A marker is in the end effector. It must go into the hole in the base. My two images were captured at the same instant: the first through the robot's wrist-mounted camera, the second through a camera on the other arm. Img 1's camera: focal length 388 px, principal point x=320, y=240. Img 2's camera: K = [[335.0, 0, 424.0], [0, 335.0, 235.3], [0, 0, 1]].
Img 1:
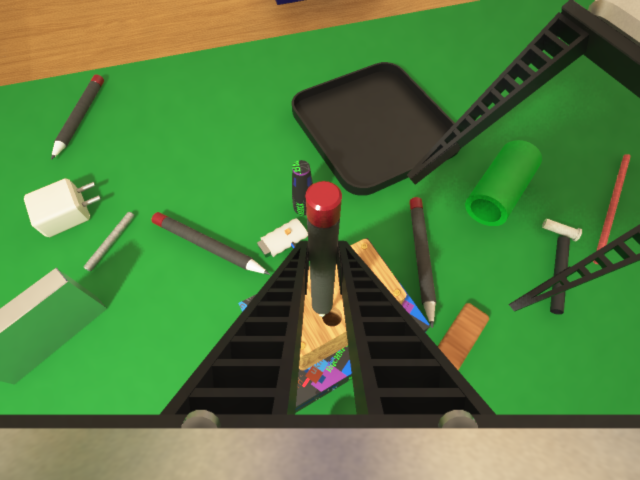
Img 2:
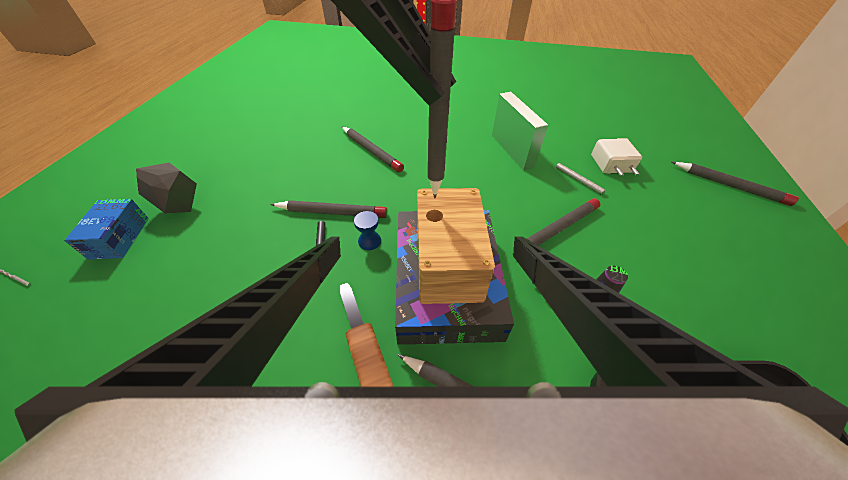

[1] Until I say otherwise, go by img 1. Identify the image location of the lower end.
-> x=322, y=316

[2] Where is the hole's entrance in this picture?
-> x=332, y=316

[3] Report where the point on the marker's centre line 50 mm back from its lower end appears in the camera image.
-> x=322, y=284

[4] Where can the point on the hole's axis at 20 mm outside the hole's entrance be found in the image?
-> x=332, y=306

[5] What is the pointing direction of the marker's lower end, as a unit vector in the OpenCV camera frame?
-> [0.00, 0.49, 0.87]

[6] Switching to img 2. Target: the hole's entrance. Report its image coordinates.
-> x=434, y=215

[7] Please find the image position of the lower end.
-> x=434, y=198

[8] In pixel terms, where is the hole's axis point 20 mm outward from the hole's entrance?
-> x=435, y=196

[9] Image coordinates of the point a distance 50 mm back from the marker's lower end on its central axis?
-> x=437, y=140

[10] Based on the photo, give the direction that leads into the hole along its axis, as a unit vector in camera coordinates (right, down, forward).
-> [-0.01, 0.65, 0.76]

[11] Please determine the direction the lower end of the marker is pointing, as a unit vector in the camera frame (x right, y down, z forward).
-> [-0.01, 0.65, 0.76]

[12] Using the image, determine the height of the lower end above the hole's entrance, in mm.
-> 11.5 mm

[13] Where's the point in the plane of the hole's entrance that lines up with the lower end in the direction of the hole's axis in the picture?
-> x=434, y=208

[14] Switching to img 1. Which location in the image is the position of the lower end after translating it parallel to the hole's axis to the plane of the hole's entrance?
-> x=321, y=321

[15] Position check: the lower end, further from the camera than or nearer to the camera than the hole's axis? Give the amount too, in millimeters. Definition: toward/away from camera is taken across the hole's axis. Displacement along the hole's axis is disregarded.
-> Nearer, 3.8 mm

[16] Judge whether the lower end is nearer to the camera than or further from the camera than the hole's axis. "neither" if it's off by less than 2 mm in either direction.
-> Nearer

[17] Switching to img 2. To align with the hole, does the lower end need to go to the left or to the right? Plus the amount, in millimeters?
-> Right, 0.4 mm
